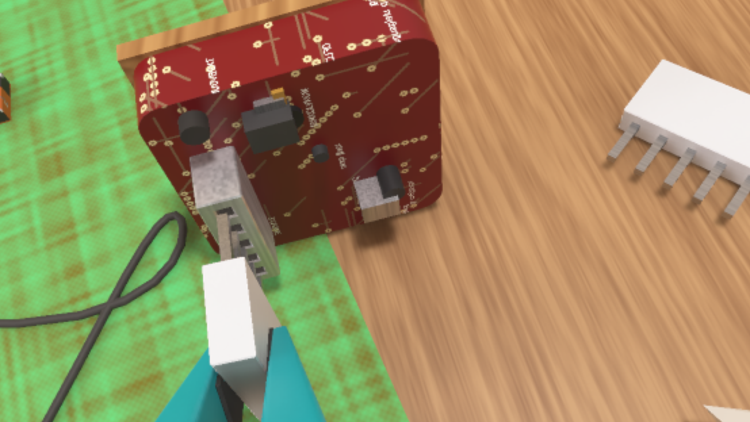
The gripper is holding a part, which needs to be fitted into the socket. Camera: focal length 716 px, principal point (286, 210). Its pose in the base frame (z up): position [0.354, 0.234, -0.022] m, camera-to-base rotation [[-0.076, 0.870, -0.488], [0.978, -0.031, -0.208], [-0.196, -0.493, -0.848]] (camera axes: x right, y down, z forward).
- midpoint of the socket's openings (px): (242, 245)
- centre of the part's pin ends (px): (241, 250)
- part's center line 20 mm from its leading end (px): (250, 326)
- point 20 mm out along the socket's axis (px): (254, 318)
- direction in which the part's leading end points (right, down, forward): [-0.14, -0.83, 0.54]
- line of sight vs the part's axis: 60°
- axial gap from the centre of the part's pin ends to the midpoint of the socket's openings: 4 mm
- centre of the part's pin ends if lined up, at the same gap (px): (245, 260)
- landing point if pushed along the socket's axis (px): (238, 234)
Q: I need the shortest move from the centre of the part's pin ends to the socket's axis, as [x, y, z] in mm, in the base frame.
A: [0.1, -0.4, -5.3]
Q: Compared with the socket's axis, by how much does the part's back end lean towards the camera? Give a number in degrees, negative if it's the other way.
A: 1
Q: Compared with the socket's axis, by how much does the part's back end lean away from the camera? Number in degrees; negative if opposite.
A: -1
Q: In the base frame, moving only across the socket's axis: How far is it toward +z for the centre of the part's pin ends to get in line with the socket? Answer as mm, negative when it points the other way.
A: -5
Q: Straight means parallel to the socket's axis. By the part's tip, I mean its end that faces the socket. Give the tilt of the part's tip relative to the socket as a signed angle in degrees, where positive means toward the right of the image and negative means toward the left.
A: +2°
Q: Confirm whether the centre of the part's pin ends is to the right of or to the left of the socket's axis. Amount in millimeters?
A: 1 mm left
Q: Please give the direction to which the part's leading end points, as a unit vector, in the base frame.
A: [-0.98, -0.22, -0.02]
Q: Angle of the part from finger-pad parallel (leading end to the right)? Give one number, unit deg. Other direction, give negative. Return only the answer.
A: 2
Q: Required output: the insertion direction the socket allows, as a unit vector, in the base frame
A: [-0.97, -0.26, 0.00]
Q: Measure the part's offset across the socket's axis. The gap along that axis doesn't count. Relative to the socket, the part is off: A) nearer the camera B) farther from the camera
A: A
